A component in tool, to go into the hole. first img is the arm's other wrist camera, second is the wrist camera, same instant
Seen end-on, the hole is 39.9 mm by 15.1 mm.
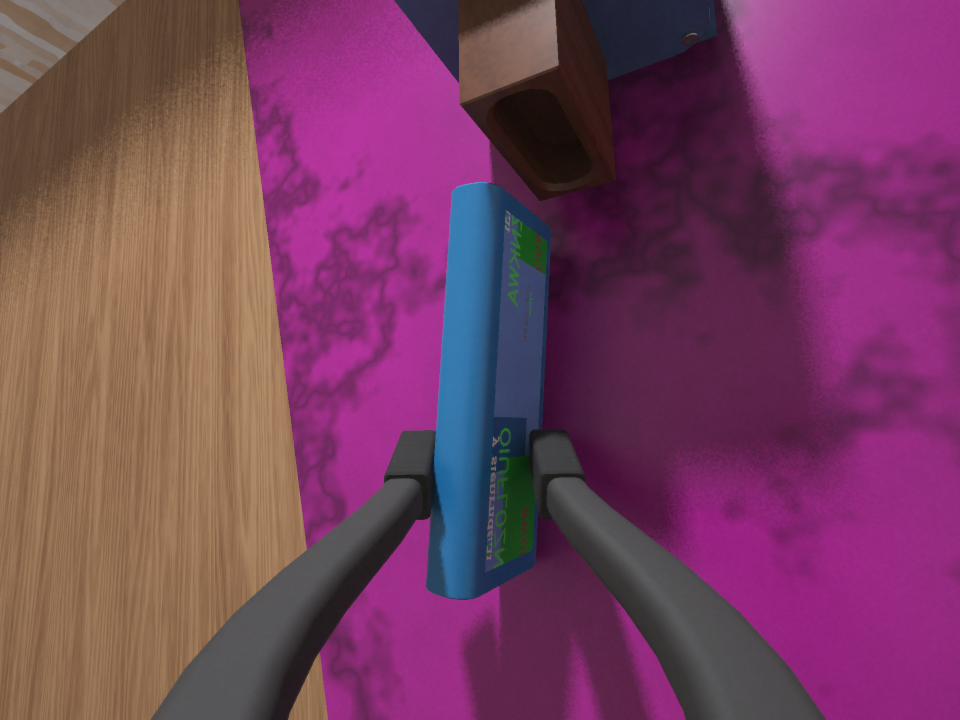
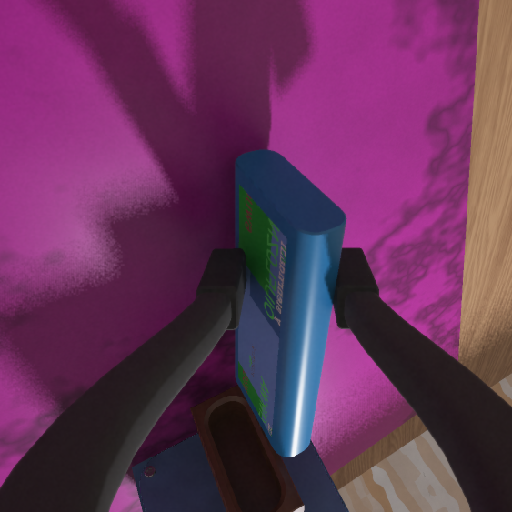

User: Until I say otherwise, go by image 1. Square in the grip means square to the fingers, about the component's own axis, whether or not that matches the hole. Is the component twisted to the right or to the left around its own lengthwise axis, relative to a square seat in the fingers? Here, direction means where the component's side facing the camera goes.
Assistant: Left
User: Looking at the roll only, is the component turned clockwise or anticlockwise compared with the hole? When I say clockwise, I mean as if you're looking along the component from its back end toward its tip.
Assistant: Anticlockwise
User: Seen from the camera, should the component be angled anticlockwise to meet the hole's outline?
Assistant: No
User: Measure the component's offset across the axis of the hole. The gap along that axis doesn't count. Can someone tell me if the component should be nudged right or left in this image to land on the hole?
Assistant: It should be nudged right.
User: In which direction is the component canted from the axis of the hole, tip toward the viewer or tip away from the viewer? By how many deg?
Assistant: Toward, 7 deg
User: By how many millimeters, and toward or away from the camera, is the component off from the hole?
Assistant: 10.6 mm away from the camera.
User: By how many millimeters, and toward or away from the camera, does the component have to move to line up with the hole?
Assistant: 10.6 mm toward the camera.
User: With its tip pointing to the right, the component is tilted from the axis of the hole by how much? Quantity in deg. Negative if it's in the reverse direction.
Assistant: 5
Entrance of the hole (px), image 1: (547, 147)
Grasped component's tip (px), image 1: (505, 211)
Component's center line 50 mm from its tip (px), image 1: (495, 399)
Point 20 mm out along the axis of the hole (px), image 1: (550, 221)
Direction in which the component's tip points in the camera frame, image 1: [0.06, -0.99, 0.09]
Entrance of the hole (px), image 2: (242, 452)
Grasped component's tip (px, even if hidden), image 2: (270, 405)
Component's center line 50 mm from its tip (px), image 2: (277, 308)
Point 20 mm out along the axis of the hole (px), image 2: (237, 428)
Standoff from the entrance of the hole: 10.9 mm
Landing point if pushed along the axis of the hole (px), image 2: (272, 418)
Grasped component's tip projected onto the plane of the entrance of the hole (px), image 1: (504, 175)
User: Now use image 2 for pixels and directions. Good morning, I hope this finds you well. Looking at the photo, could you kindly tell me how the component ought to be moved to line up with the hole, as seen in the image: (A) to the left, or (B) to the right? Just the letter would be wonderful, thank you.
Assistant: A
